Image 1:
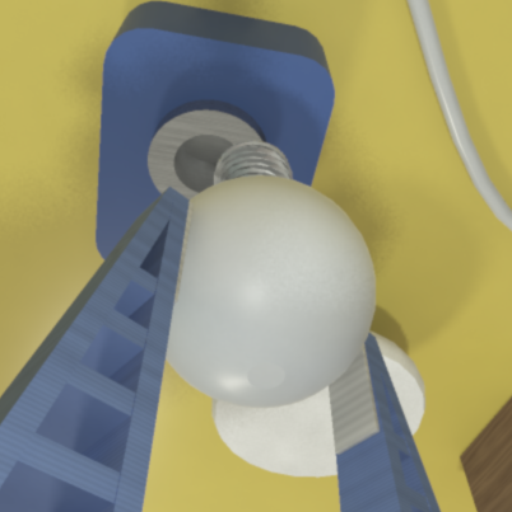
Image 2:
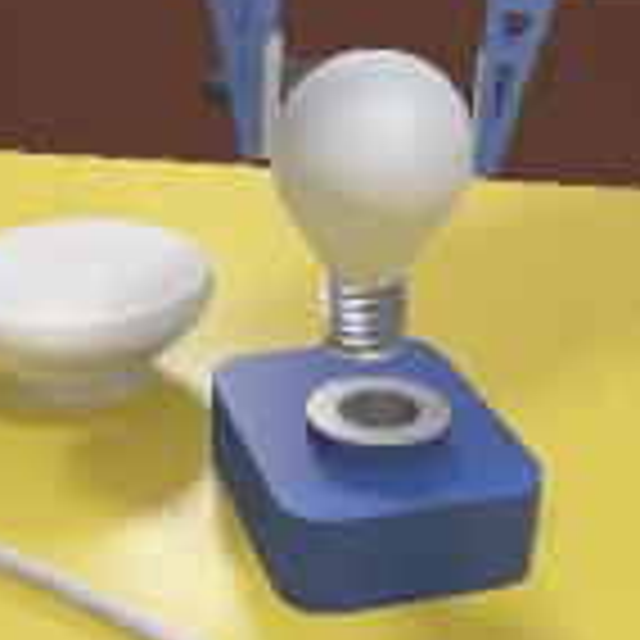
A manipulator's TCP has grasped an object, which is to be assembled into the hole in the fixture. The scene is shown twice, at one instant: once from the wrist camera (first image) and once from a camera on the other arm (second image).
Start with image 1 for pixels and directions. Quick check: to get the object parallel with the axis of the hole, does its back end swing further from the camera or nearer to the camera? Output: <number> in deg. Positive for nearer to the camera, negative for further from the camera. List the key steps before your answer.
If it were straight, the object would be seen about 31° from end-on
It's seen about 30° from end-on
Its back end leans 31 - 30 = 1° nearer to the camera, so its leading end points further from the camera
Final answer: -1

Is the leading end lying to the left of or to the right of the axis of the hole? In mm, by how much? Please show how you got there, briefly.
Leading end at [252, 173], hole at [208, 165]
Gap along the axis ≈ 23.7 mm
Pushed straight in, it lands at [252, 124]
Its miss has a component of 41.6 px to the right
Scale that way ≈ 3.93 px/mm
Offset = 41.6 / 3.93 = 10.6 mm
Final answer: right, 10.6 mm

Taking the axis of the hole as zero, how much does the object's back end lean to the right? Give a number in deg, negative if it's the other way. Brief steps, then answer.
Leading end at [252, 173]
50 mm back along its center line: [263, 337]
If it were straight, that would be at [253, 343]
The difference has a component of 9.3 px to the right
At about 6.66 px/mm, that's 9.3 / 6.66 = 1.4 mm
Its back end leans asin(1.4 / 50) = 2° that way, so its leading end points to the left
Final answer: 2

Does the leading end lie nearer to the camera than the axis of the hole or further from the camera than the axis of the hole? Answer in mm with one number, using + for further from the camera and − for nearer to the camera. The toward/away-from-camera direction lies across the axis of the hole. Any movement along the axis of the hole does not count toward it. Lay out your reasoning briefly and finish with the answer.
Image 1: leading end at [252, 173], hole at [208, 165]
Image 2: leading end at [364, 342], hole at [378, 409]
Let g be the gap along the axis, d the offset away from image 1's camera, and s the offset to the right in image 1
s ≈ 10.6 mm
In image 1 it looks 0.6 mm out along the axis: 0.5 g + 0.86 d - 0.06 s = 0.6
In image 2 it looks 13.1 mm out along the axis: 0.88 g + 0.42 d - 0.22 s = 13.1
Solving: g = 23.3 mm, d = -12.1 mm
Final answer: -12.1
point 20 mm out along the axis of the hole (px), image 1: [203, 208]
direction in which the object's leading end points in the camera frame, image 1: [-0.05, -0.55, 0.83]
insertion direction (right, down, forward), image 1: [-0.02, -0.57, 0.82]
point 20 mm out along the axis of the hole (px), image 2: [383, 326]
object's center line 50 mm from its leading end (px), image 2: [372, 95]
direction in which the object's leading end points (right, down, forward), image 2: [0.05, 0.85, 0.53]
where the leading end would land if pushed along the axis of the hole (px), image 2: [359, 444]

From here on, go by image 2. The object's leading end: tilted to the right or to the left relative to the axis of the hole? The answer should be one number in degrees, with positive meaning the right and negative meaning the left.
1
